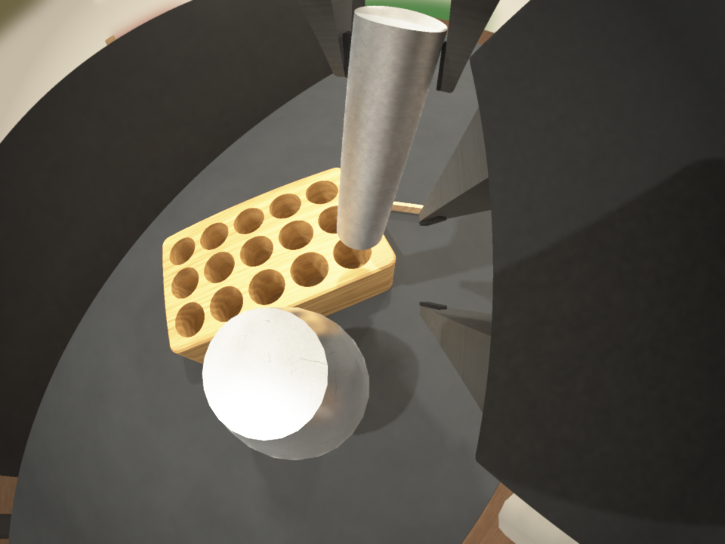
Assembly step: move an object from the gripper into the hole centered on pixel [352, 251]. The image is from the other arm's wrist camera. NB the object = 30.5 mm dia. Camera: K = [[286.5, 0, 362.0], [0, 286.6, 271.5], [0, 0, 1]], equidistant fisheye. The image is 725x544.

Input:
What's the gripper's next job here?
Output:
Tilt the object's upper end 8 degrees left and 4 degrees away from the camera, pivoting on its leading end. Move the object 7.2 mm left and 11.6 mm away from the camera. Then guide it straight in.

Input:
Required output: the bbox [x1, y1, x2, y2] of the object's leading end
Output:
[336, 210, 383, 250]

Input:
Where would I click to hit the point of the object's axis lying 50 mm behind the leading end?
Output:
[370, 176]

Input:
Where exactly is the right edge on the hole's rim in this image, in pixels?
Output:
[371, 250]

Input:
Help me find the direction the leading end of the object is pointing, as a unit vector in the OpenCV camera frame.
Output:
[-0.11, 0.41, 0.90]

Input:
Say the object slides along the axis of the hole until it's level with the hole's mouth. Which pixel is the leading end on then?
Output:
[362, 263]

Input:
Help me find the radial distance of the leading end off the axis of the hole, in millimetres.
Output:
13.6 mm
